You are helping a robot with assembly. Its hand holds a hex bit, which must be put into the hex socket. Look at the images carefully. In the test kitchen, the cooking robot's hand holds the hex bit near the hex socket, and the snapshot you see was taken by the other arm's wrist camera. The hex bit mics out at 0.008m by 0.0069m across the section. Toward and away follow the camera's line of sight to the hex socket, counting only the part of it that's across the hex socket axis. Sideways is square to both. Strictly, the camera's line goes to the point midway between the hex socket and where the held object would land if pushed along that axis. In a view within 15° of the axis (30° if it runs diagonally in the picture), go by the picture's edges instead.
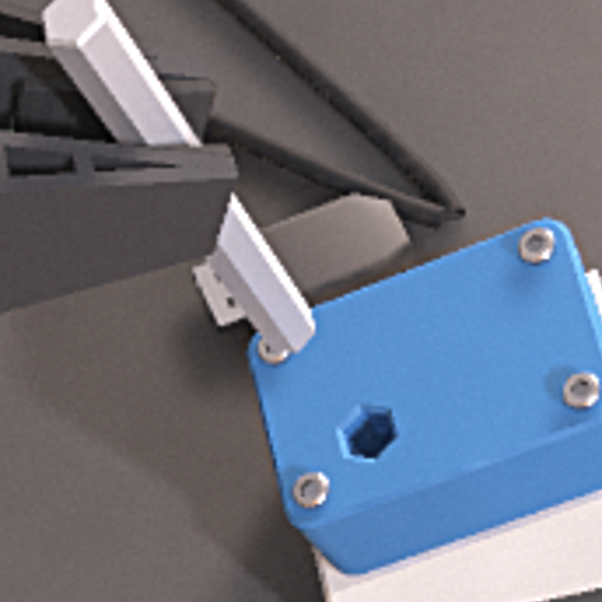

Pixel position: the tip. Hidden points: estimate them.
(291, 330)

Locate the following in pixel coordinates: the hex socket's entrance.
(366, 432)

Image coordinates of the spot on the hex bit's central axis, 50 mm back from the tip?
(155, 136)

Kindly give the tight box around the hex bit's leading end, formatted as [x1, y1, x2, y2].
[270, 311, 312, 350]

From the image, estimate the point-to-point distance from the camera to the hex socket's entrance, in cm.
28.8 cm

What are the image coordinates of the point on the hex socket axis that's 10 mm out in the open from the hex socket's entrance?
(346, 405)

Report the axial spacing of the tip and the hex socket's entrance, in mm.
27.9 mm

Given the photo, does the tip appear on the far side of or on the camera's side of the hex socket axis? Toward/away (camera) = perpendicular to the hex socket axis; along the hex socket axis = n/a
Far side

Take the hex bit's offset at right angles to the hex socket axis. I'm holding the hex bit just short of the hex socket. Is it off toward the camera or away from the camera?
It's off away from the camera.

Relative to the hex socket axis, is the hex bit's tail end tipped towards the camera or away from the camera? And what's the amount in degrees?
Towards, 1°
